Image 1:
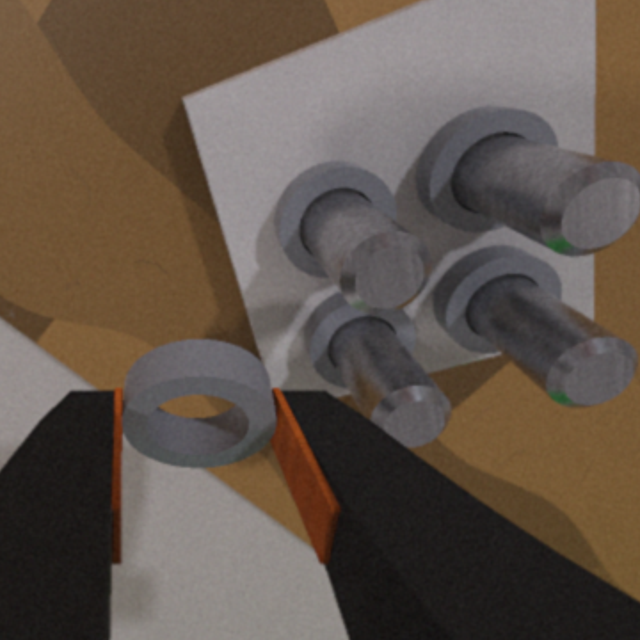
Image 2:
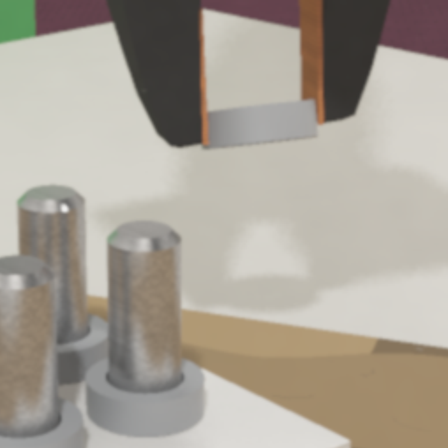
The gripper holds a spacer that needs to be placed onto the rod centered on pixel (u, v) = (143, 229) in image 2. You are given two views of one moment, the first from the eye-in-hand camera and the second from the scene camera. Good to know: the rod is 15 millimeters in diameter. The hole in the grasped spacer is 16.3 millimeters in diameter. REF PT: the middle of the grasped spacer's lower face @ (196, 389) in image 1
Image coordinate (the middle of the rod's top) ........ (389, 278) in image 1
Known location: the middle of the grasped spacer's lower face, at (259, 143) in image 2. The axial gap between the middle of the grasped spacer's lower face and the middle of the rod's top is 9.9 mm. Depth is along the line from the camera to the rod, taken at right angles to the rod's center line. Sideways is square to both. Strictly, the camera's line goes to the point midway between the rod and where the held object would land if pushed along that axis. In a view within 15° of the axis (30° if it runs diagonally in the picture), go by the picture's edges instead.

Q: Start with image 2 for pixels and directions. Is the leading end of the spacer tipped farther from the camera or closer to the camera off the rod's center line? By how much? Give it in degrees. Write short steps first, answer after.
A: If it were straight, the spacer would be seen about 74° from end-on
It's seen about 90° from end-on
Its rear end leans 90 - 74 = 16° farther from the camera, so its leading end points closer to the camera
Answer: Closer, 16 deg
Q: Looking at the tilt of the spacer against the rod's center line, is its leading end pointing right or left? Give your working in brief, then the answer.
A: Leading end at (259, 143)
10 mm back along its center line: (254, 96)
If it were straight, that would be at (260, 98)
The difference has a component of 5.4 px left
At about 4.8 px/mm, that's 5.4 / 4.8 = 1.1 mm
Its rear end leans asin(1.1 / 10) = 6° that way, so its leading end points right
Answer: Right
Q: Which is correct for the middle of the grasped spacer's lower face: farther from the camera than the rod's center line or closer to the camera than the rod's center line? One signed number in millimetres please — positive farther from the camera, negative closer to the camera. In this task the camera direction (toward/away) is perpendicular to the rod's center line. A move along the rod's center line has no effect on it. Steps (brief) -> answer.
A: Image 2: leading end at (259, 143), rod at (143, 229)
Image 1: leading end at (196, 389), rod at (389, 278)
Let g be the gap along the axis, d the offset away from image 2's camera, and s the offset to the right in image 2
s ≈ 23.6 mm
In image 2 it looks 18.1 mm out along the axis: 0.94 g + 0.33 d - 0.01 s = 18.1
In image 1 it looks -33.6 mm across the axis (right is positive): -0.94 d - 0.34 s = -33.6
Solving: g = 10.0 mm, d = 27.2 mm
Answer: 27.2
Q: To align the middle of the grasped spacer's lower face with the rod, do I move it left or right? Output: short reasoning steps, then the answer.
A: Leading end at (259, 143), rod at (143, 229)
Gap along the axis ≈ 9.9 mm
Pushed straight on, it lands at (259, 188)
Its miss has a component of 114.7 px right
Scale that way ≈ 4.87 px/mm
Offset = 114.7 / 4.87 = 23.6 mm
Answer: Left
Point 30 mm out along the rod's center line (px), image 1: (477, 367)
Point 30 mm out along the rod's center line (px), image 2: (142, 83)
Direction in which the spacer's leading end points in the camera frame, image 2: [0.11, 0.99, 0.02]
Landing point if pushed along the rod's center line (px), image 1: (193, 360)
